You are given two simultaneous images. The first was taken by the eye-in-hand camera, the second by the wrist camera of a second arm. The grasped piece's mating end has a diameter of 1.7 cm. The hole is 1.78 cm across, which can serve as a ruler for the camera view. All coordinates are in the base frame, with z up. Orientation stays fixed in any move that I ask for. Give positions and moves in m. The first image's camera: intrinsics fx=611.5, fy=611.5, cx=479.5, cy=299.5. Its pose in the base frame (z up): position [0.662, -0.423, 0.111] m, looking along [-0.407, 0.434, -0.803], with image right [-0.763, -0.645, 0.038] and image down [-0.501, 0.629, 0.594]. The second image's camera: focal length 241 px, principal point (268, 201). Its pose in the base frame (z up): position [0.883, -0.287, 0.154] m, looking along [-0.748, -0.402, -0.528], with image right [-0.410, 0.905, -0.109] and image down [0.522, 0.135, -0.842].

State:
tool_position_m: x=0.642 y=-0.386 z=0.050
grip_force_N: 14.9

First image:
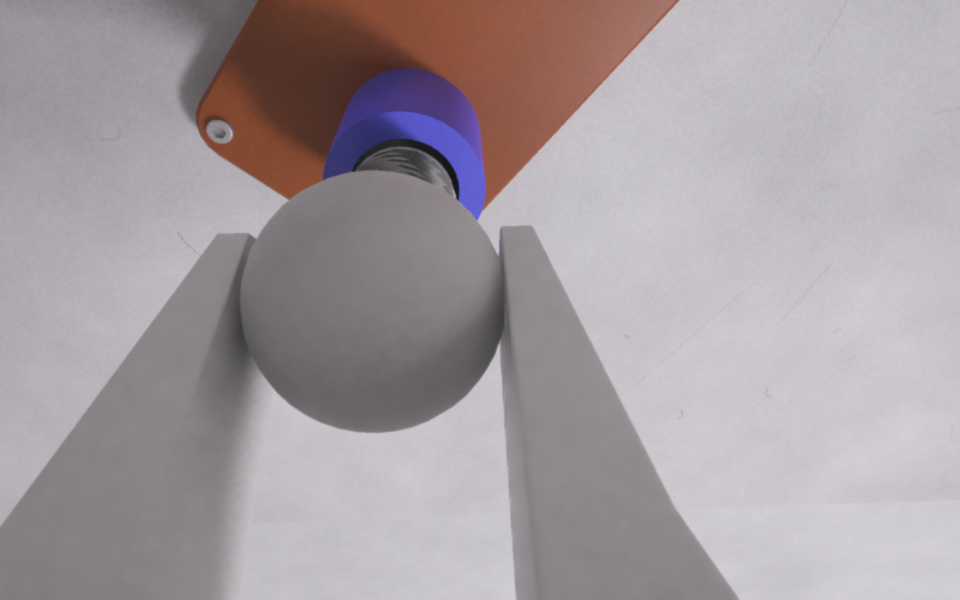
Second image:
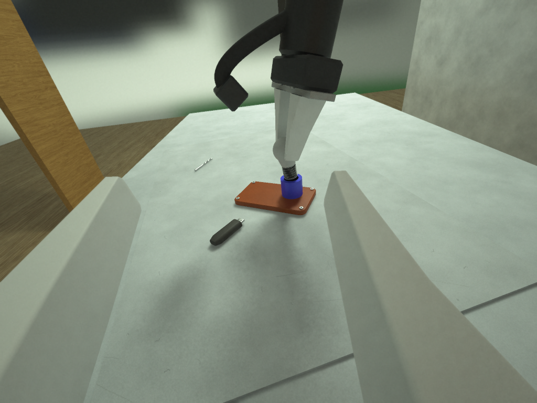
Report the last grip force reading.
14.9 N
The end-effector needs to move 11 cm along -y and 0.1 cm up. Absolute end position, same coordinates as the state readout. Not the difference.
x=0.642 y=-0.496 z=0.051
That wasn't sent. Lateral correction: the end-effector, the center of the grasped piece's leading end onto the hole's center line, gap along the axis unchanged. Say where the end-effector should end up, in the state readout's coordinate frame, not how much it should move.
x=0.642 y=-0.386 z=0.050
